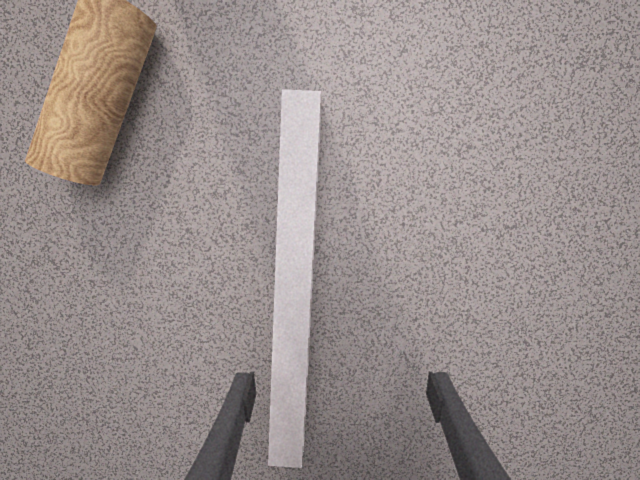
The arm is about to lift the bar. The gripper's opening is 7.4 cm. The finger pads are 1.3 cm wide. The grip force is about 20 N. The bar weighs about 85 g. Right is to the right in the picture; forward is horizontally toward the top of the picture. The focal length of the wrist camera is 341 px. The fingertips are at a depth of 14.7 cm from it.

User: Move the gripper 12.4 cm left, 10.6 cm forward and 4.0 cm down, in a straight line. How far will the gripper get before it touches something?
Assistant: About 13.4 cm
